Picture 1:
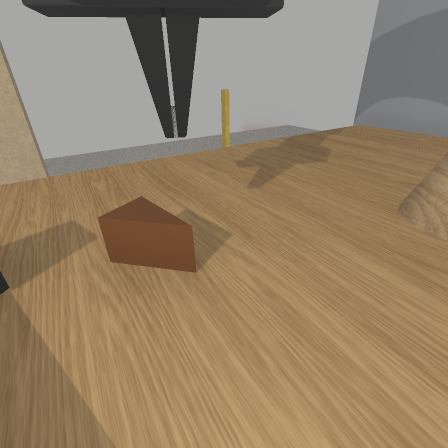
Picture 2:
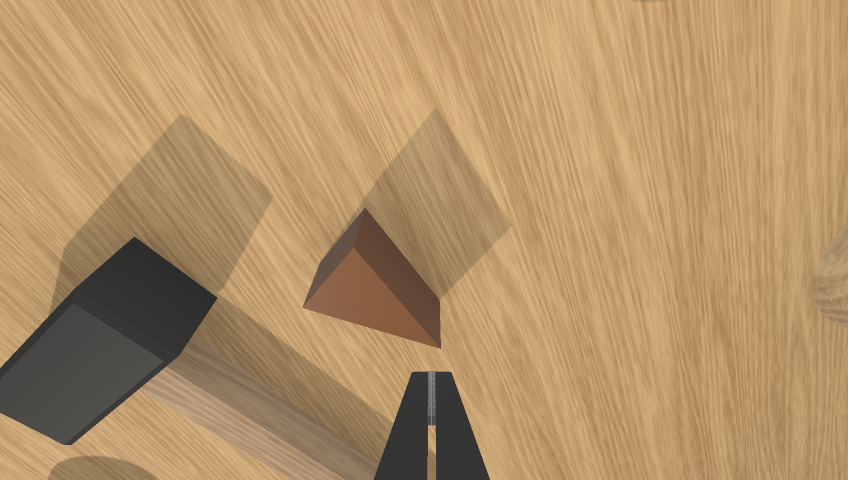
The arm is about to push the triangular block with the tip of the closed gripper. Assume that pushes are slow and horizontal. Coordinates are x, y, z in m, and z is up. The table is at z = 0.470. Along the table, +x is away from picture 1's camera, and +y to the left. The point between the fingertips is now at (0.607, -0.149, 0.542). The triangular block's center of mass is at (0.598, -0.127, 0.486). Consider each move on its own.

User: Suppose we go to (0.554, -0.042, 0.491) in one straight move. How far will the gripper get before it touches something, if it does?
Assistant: About 0.103 m

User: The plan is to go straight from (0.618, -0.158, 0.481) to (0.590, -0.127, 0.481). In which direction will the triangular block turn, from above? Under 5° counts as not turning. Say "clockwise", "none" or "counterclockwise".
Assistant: clockwise

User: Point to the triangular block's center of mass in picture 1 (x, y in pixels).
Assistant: (146, 234)

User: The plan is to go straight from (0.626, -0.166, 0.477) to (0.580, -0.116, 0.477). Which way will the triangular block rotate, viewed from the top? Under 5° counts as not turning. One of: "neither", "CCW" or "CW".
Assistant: CW

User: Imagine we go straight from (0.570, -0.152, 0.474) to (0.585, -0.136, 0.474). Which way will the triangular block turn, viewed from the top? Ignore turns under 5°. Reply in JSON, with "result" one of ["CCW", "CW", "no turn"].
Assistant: {"result": "CCW"}

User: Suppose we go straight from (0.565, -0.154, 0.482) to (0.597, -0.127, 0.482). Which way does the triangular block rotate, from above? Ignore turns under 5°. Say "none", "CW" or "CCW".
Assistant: CCW

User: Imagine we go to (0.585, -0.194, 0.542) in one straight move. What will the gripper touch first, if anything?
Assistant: Nothing
